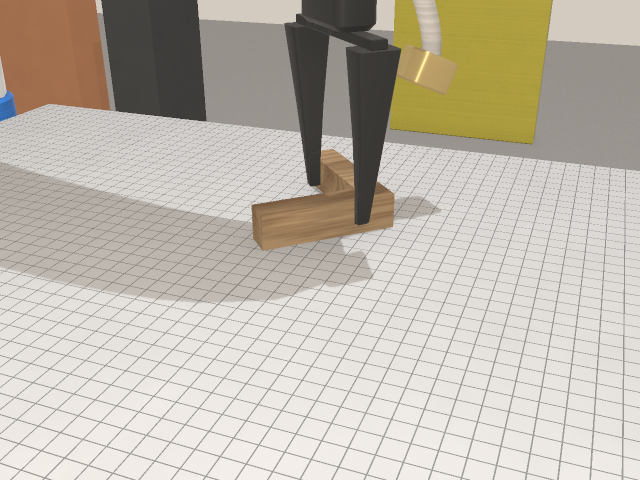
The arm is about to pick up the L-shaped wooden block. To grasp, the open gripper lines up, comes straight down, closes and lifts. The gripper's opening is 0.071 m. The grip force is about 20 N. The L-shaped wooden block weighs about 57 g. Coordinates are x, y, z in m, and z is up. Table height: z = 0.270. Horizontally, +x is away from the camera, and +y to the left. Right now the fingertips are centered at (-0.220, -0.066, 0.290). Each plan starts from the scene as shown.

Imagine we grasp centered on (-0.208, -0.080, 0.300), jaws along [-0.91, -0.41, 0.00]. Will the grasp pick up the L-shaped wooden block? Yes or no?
No

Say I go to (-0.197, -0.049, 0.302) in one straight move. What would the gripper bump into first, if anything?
Nothing

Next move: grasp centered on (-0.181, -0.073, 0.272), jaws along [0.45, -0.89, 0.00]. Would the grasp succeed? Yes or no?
Yes
